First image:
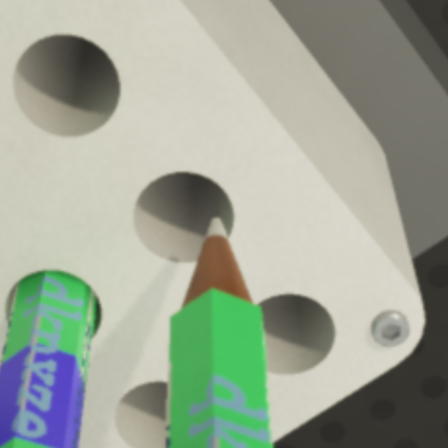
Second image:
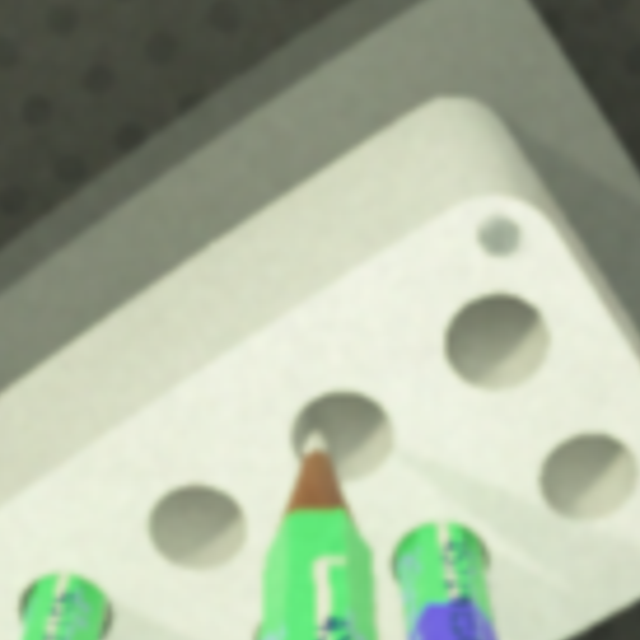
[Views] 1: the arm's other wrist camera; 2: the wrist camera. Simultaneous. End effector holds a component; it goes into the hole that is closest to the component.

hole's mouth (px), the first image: (183, 218)
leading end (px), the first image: (216, 221)
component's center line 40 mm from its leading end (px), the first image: (219, 415)
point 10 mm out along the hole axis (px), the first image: (182, 256)
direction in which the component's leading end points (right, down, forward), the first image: [-0.01, -0.59, 0.81]
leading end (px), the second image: (315, 436)
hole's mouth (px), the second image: (342, 437)
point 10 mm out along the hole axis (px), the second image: (344, 477)
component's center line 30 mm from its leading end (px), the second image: (318, 578)
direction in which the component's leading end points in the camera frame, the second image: [-0.01, -0.59, 0.81]
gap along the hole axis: 7.8 mm
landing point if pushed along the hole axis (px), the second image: (315, 406)
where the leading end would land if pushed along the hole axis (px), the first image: (215, 192)

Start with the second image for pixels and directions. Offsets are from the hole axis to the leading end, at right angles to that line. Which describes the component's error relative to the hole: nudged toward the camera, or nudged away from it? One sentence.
It's nudged toward the camera.

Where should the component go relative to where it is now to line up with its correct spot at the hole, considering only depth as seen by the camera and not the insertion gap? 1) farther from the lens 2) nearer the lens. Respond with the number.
1

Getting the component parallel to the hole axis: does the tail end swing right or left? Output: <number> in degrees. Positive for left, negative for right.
0

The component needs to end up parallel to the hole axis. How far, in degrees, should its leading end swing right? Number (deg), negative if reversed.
0

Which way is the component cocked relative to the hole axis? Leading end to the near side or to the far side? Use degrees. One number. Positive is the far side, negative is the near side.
0

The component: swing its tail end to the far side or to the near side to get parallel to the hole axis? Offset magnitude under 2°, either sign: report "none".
none

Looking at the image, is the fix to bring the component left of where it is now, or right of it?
The fix is to bring it right.

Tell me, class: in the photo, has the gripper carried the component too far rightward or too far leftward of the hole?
It has carried it too far leftward.

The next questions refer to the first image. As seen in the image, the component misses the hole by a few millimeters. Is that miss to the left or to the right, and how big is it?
To the right, 3.9 mm

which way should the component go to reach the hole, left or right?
left
